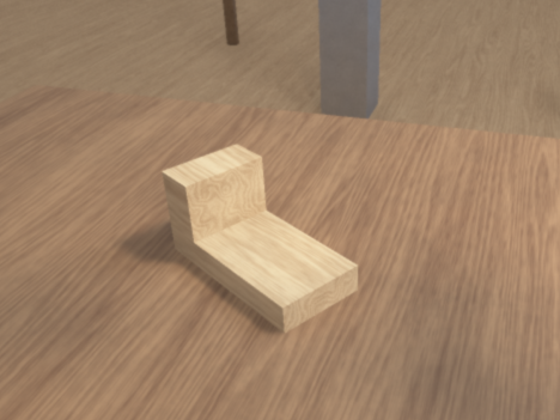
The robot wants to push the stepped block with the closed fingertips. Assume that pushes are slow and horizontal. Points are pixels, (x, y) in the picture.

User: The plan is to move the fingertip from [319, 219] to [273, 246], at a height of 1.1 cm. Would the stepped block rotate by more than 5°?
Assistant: Yes.
